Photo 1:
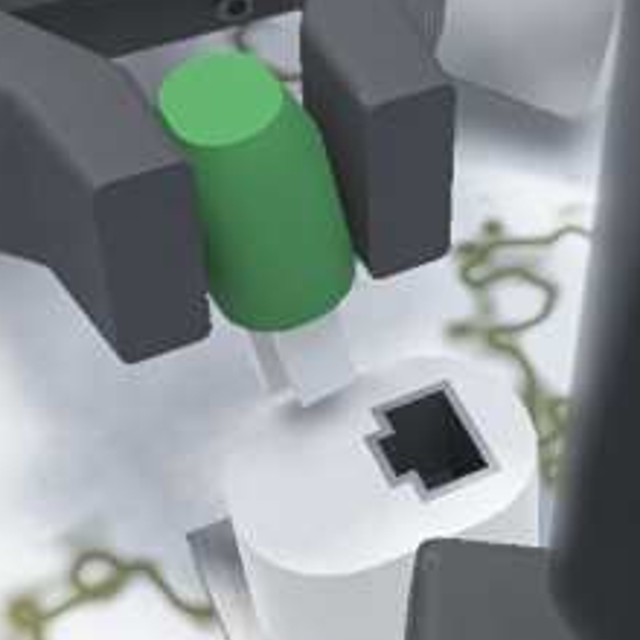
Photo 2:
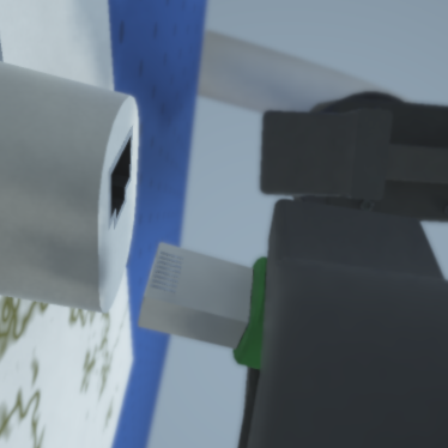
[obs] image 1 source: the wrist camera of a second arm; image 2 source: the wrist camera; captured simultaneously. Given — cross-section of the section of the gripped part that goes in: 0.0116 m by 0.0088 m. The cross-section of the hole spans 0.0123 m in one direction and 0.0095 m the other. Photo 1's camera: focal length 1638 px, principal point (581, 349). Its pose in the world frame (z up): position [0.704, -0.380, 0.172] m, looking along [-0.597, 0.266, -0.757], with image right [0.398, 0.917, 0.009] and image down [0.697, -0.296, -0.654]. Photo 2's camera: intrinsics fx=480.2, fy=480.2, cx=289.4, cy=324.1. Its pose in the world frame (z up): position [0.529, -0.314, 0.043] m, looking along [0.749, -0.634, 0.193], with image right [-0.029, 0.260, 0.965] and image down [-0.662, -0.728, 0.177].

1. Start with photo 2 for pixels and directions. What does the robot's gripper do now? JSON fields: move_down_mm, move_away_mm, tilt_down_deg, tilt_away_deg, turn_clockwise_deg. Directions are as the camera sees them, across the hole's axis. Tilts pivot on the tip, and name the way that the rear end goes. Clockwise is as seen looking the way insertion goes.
{"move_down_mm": -14.5, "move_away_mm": 3.4, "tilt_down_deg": -4, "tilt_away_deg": -3, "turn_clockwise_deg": 3}
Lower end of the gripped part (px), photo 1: (308, 359)
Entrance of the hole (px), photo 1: (435, 439)
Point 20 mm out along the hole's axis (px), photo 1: (423, 317)
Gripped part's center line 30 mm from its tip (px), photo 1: (243, 165)
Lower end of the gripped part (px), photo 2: (148, 282)
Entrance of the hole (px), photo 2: (120, 175)
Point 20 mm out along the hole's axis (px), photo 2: (253, 206)
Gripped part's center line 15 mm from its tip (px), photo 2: (246, 308)
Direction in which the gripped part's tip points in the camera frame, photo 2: [-0.94, -0.24, -0.26]
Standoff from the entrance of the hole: 7 mm
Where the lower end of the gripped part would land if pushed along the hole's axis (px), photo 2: (100, 273)
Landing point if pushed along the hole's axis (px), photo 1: (315, 398)

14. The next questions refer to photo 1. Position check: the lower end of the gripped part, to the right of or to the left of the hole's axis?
Left

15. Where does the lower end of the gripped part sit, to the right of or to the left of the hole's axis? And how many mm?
Left, 12 mm
